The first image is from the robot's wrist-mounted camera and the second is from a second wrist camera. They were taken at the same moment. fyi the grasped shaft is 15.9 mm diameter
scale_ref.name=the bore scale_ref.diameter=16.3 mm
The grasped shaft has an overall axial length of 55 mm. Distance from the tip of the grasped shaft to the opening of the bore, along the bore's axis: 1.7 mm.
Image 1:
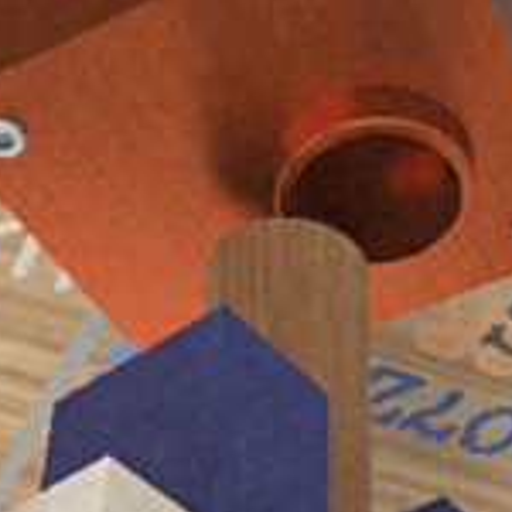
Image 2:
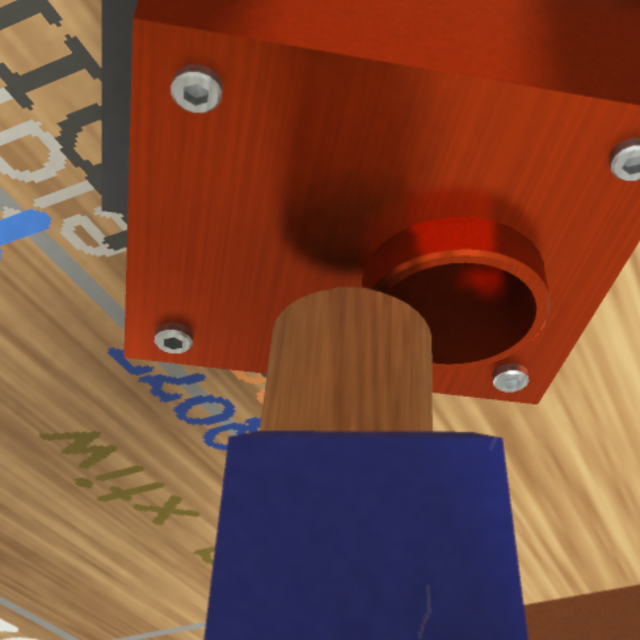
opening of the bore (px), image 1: [376, 201]
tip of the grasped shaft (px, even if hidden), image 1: [287, 264]
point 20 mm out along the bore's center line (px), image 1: [390, 362]
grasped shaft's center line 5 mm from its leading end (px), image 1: [286, 303]
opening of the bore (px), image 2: [456, 316]
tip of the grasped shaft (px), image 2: [352, 327]
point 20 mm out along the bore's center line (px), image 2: [473, 491]
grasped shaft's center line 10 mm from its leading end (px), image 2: [347, 409]
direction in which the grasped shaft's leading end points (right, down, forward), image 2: [0.04, -0.75, 0.66]
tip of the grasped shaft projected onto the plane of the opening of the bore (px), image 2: [352, 314]
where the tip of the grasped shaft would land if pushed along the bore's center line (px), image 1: [286, 252]
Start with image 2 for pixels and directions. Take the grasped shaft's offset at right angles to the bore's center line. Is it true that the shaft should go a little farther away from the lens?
Yes
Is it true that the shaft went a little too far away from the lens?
No
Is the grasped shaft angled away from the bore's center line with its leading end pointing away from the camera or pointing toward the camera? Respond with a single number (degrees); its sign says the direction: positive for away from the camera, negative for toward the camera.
1
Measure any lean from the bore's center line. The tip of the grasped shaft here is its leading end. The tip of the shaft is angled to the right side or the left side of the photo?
It is angled to the right side.
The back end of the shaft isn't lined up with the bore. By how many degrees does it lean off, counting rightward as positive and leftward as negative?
-3°
